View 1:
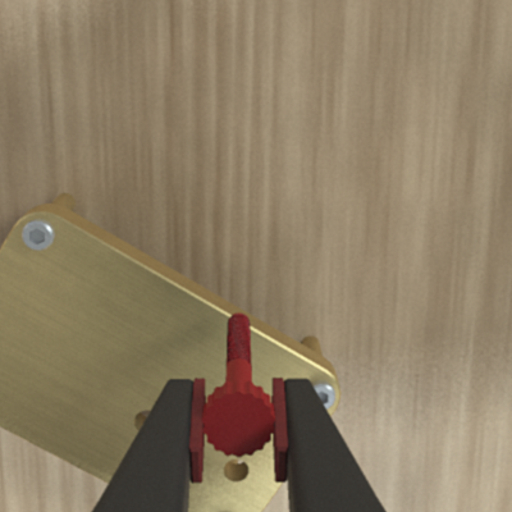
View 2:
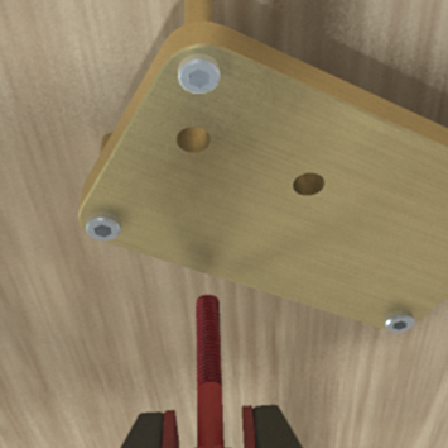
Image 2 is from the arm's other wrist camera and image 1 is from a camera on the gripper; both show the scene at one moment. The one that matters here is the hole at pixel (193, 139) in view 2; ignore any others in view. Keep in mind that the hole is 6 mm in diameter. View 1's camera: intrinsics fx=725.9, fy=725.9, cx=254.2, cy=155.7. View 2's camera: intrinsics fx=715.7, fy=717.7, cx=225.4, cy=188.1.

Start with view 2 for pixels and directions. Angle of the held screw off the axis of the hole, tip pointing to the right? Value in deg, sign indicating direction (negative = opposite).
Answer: 0

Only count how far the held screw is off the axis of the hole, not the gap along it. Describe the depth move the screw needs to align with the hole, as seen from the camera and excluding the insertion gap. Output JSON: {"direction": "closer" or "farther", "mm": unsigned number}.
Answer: {"direction": "closer", "mm": 39.4}

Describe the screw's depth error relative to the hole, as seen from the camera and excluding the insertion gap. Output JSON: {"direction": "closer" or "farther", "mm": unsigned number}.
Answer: {"direction": "farther", "mm": 39.4}
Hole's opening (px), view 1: (236, 470)
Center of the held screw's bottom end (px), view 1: (238, 322)
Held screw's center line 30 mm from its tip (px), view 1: (238, 399)
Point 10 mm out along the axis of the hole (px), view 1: (236, 499)
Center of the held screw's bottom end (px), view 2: (207, 300)
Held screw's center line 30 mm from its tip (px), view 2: (210, 439)
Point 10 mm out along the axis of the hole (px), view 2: (193, 180)
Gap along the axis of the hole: 5.2 mm
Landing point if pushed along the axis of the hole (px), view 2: (207, 280)
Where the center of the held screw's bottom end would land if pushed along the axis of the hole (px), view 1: (238, 312)
